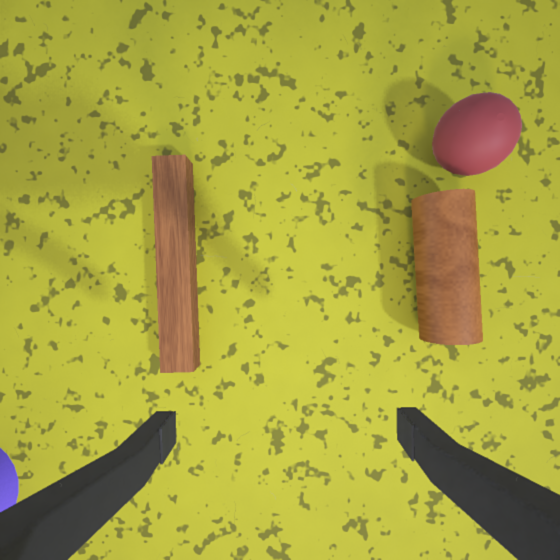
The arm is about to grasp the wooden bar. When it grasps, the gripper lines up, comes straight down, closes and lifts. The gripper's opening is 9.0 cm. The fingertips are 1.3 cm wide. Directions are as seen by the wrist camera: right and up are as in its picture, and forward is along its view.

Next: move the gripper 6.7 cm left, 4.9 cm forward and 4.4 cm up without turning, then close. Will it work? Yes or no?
No

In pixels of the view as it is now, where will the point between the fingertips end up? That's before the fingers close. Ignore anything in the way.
(167, 306)

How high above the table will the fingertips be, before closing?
2.2 cm

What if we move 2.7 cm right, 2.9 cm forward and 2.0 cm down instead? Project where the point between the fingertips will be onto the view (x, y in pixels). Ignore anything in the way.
(338, 437)

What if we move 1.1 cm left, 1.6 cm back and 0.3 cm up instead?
(254, 437)

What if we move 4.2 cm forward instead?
(284, 388)

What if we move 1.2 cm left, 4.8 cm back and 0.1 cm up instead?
(240, 513)

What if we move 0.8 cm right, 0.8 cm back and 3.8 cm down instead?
(306, 533)

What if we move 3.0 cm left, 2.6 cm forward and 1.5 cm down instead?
(224, 429)

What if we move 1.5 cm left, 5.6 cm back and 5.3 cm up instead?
(222, 308)
